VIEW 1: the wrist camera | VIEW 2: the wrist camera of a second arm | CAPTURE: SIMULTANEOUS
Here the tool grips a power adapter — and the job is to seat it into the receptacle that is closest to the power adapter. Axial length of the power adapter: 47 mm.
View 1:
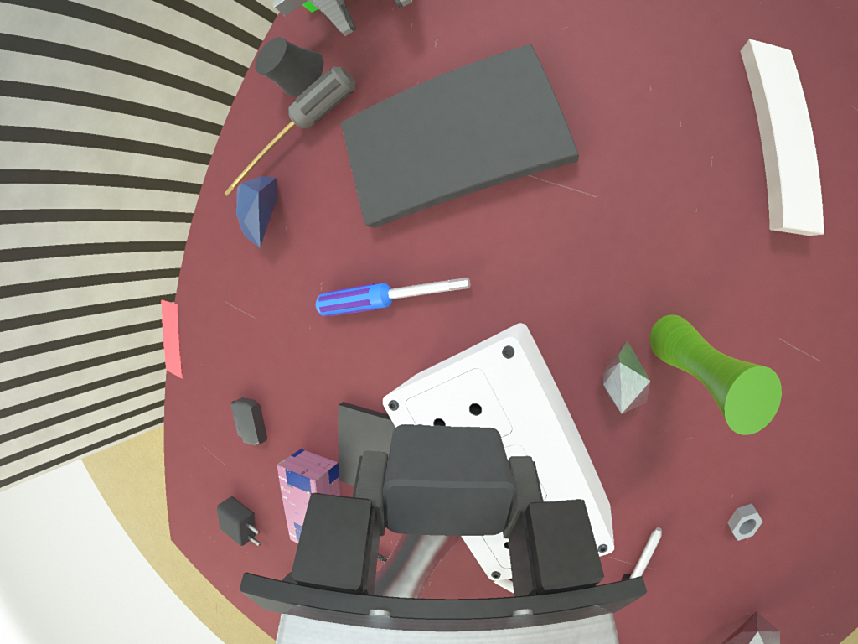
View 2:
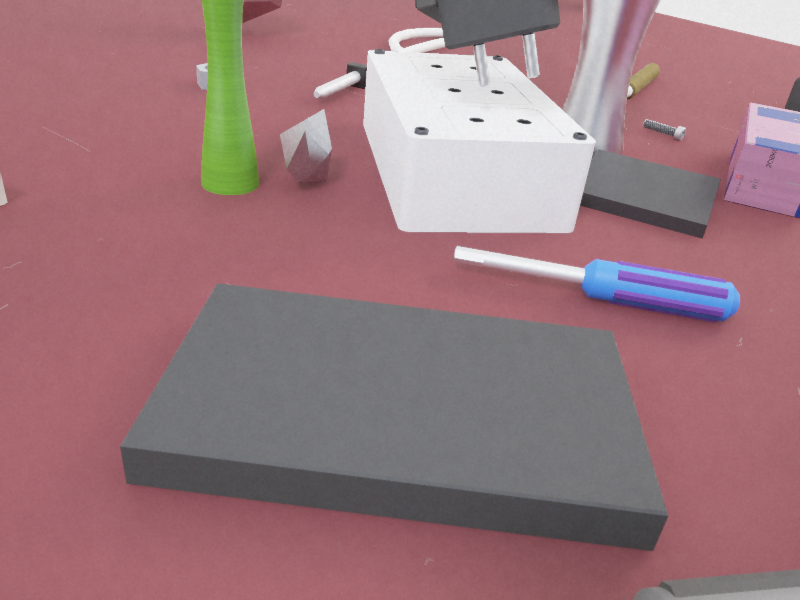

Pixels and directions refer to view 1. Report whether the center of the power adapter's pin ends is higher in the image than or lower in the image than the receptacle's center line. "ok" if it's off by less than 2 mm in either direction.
ok
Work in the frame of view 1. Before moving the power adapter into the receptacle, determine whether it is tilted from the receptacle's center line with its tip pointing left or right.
left
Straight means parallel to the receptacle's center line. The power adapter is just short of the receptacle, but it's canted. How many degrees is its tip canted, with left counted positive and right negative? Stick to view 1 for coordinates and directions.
+20.0°
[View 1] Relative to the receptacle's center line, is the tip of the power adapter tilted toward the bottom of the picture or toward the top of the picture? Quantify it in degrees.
7.5° up
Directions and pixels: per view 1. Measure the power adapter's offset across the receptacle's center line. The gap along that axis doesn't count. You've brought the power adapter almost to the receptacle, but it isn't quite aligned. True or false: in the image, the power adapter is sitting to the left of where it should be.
True
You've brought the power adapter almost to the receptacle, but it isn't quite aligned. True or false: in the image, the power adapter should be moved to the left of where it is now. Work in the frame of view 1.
False
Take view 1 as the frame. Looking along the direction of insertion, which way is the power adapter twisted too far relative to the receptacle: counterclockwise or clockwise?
clockwise
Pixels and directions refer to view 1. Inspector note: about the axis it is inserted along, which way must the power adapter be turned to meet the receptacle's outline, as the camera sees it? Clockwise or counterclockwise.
counterclockwise
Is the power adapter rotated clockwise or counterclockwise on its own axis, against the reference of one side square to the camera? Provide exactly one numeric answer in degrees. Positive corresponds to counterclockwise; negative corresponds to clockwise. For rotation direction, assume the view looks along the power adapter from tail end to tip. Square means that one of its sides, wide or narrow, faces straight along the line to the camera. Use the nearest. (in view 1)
-6.5
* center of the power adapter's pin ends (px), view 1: (444, 428)
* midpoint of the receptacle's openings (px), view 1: (457, 417)
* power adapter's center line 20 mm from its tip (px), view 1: (445, 458)
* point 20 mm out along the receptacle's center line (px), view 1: (442, 436)
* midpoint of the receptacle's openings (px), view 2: (500, 120)
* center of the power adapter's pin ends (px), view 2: (508, 81)
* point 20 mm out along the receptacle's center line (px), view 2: (509, 67)
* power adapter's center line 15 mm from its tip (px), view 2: (503, 39)
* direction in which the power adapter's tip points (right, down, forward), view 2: [0.19, 0.93, 0.31]
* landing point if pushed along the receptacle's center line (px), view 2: (502, 122)
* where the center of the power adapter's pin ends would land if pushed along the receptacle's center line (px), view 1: (455, 414)
